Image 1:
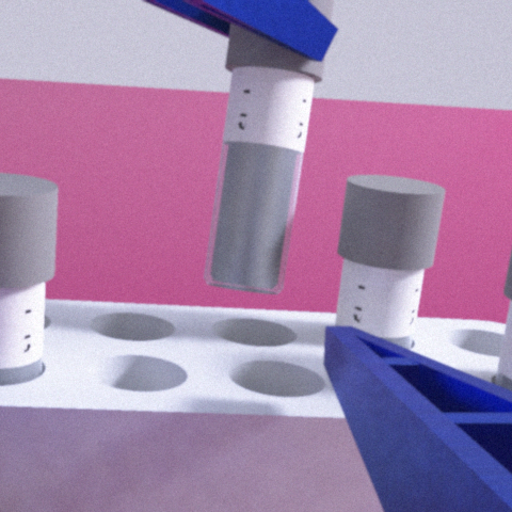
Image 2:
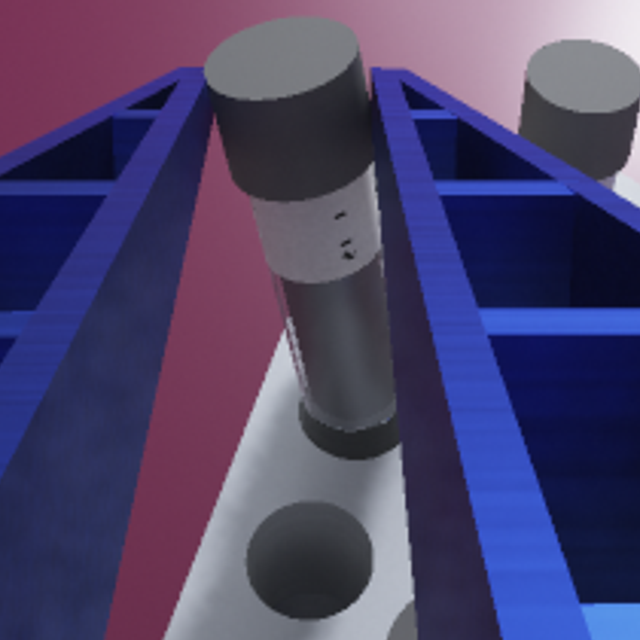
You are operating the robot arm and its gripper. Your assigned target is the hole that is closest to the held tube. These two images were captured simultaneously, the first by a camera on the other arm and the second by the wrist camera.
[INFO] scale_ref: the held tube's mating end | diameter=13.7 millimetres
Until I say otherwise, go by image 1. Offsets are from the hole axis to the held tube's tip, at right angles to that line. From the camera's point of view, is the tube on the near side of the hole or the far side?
The near side.
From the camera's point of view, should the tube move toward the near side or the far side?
Toward the far side.
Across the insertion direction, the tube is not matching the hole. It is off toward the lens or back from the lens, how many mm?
Toward the lens, 1.5 mm.
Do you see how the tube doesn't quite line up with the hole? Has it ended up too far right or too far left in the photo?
It's ended up too far left.
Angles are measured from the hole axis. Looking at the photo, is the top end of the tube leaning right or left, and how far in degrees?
Right, 2°
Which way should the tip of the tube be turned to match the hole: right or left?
Right
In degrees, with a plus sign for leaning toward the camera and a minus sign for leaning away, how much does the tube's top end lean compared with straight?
-13°
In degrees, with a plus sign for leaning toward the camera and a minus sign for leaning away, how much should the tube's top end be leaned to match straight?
+13°
